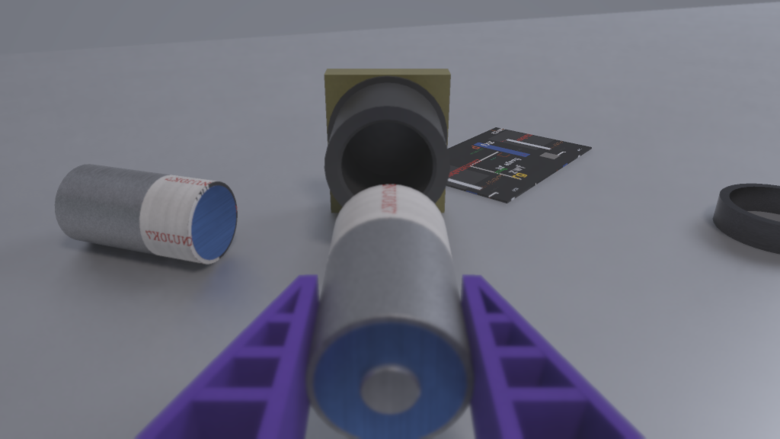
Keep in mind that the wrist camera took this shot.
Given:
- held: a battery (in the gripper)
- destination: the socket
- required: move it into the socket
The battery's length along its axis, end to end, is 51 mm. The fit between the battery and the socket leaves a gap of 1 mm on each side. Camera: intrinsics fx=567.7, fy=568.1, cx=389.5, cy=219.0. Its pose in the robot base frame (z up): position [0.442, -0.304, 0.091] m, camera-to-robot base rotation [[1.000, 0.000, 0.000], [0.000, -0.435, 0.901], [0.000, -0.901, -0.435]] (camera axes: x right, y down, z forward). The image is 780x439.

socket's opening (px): (387, 168)
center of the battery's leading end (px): (389, 236)
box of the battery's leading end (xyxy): [334, 184, 445, 283]
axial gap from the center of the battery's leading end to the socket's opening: 44.4 mm
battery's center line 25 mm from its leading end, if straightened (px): (389, 296)
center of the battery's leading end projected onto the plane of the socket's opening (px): (389, 168)
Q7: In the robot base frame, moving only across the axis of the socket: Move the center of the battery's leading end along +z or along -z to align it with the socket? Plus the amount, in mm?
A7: 0.0 mm
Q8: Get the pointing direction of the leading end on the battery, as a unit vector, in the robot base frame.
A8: [0.00, 1.00, 0.00]
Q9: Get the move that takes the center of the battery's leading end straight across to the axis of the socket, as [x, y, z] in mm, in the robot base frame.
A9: [-0.8, 0.0, 0.0]
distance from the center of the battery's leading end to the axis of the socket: 0.8 mm
